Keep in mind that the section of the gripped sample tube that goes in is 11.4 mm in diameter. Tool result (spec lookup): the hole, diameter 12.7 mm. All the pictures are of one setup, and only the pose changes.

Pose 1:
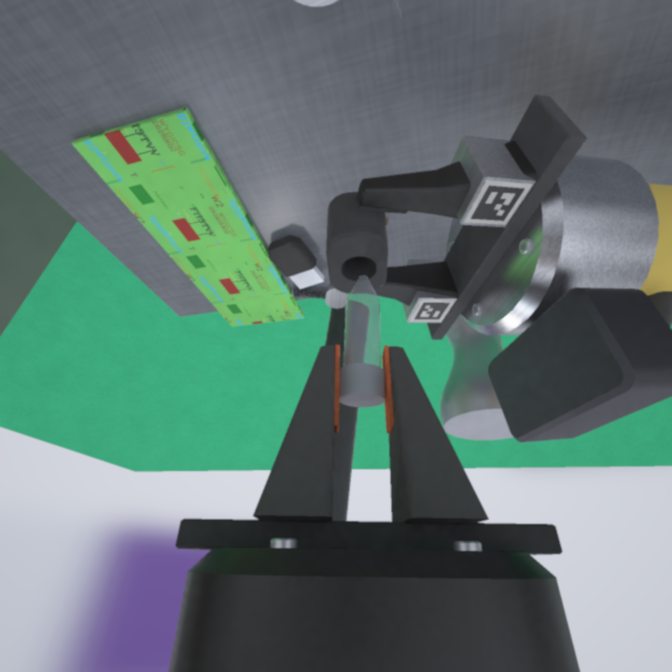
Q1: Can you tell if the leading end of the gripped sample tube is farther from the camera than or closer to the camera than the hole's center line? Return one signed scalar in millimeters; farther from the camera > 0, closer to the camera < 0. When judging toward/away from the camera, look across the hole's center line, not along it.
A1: 2.0
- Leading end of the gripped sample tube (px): (363, 277)
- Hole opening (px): (358, 269)
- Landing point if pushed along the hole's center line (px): (363, 273)
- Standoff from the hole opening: 2.2 mm

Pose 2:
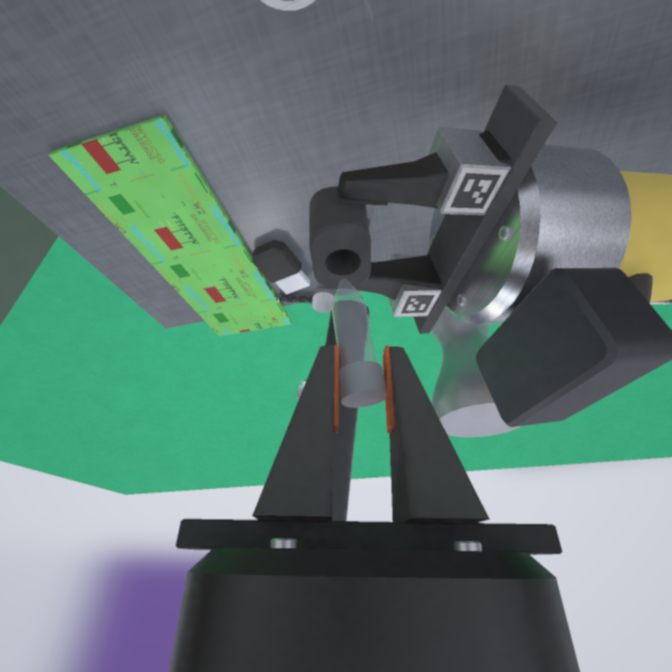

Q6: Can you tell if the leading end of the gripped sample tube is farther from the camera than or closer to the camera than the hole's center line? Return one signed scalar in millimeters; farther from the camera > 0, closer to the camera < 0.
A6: 4.7
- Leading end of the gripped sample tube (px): (344, 281)
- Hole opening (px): (343, 262)
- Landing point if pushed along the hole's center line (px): (343, 272)
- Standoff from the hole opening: 4.4 mm

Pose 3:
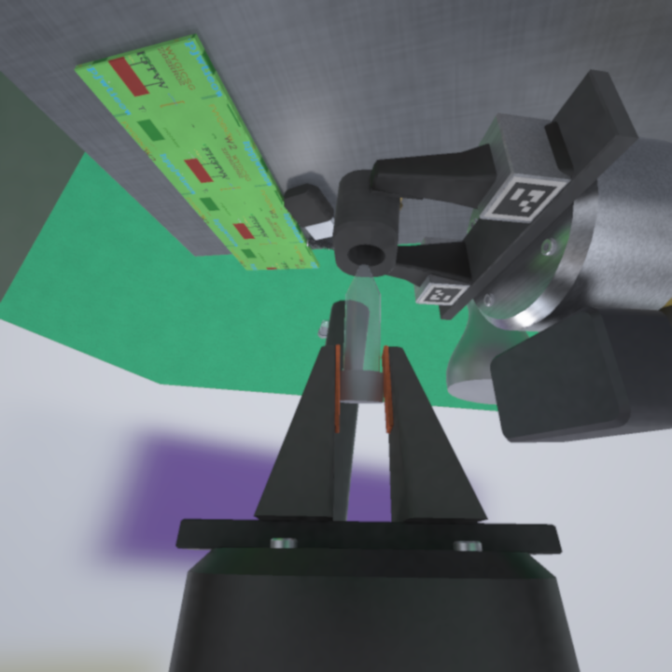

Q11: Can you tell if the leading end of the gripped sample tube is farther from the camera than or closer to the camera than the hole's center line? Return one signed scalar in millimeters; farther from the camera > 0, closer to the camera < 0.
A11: 1.6
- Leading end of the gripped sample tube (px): (364, 266)
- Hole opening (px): (366, 255)
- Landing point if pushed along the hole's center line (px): (364, 258)
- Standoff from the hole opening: 3.1 mm

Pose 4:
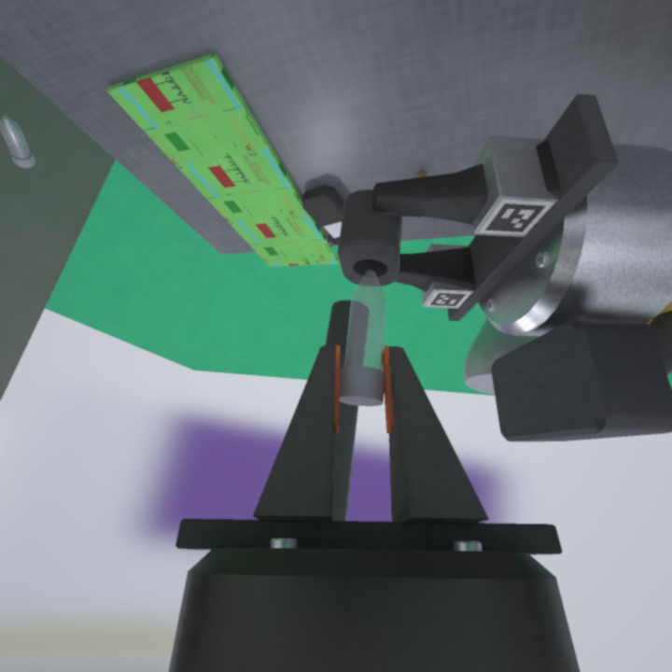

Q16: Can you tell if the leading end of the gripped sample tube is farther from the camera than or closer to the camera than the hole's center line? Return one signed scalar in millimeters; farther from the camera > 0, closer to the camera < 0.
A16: -4.5
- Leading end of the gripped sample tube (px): (370, 272)
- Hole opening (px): (370, 268)
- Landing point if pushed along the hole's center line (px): (371, 262)
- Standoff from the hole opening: 4.1 mm

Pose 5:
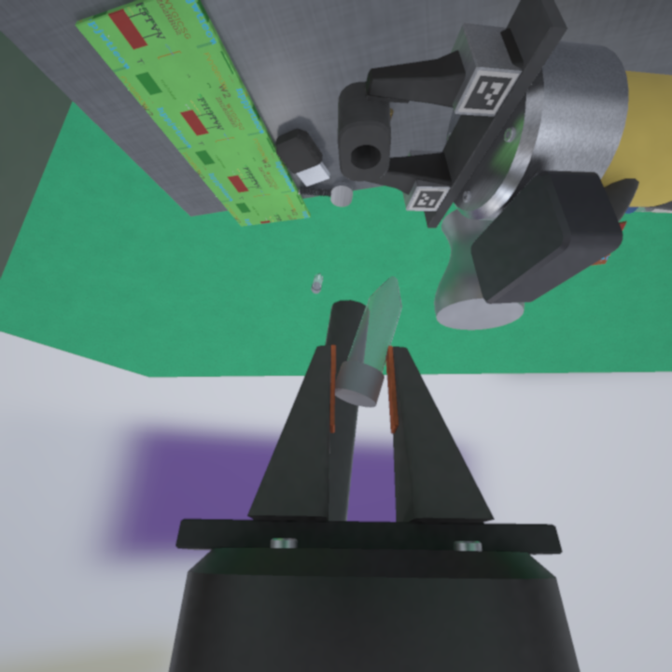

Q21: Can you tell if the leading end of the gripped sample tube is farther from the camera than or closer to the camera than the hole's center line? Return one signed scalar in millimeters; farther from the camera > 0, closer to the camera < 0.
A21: -2.6
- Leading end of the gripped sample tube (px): (393, 278)
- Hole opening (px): (365, 157)
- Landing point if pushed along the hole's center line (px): (388, 150)
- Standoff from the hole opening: 57.1 mm

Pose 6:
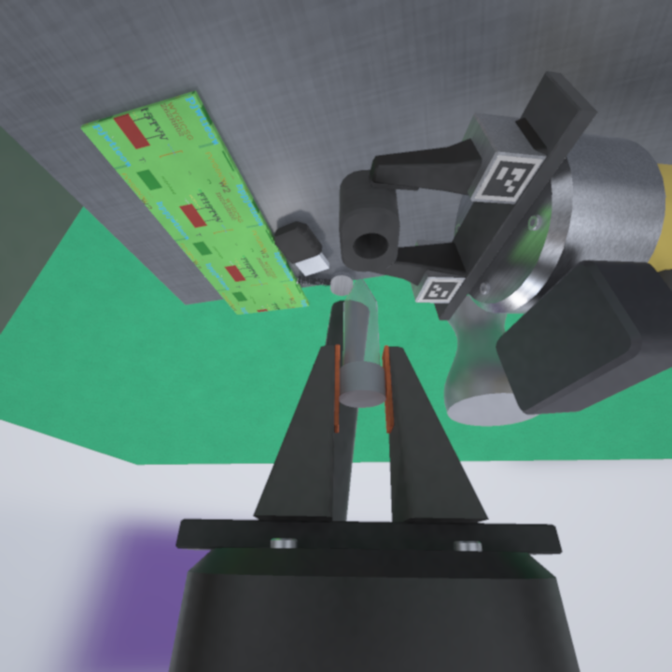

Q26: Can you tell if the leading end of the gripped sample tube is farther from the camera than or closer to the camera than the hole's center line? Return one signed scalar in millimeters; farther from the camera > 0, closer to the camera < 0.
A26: 5.8
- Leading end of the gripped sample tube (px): (360, 281)
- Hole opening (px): (370, 246)
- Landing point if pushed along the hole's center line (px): (359, 258)
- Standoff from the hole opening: 10.9 mm

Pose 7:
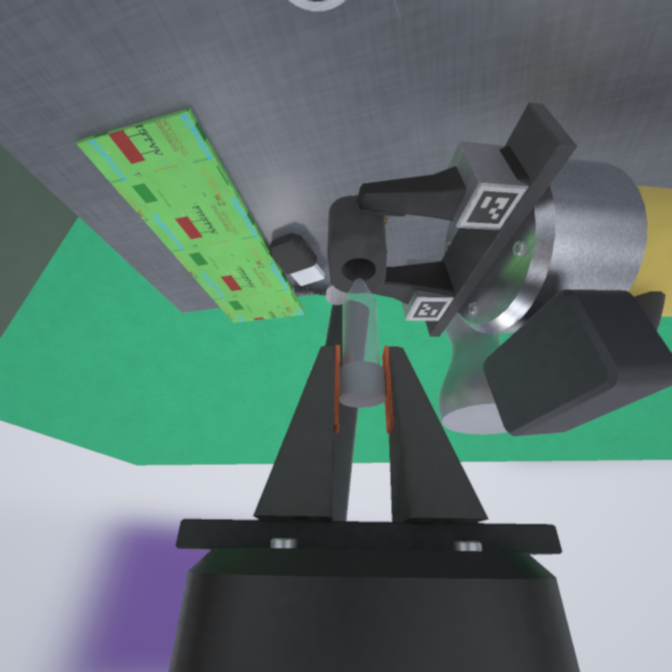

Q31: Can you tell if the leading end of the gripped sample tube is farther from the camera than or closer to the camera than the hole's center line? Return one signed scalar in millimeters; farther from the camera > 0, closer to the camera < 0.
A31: 0.0
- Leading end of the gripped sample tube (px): (359, 281)
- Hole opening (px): (358, 270)
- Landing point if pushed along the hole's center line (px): (358, 270)
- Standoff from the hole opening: 5.1 mm

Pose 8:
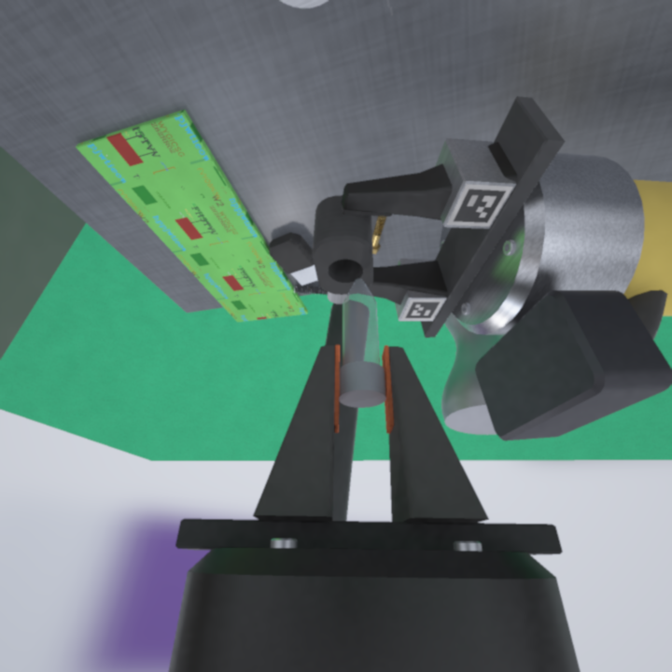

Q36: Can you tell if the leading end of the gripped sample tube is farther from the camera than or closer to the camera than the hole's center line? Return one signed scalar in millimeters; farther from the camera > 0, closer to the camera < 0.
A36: 1.4
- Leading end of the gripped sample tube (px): (359, 281)
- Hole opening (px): (345, 271)
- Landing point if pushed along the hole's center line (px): (359, 274)
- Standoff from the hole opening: 3.3 mm
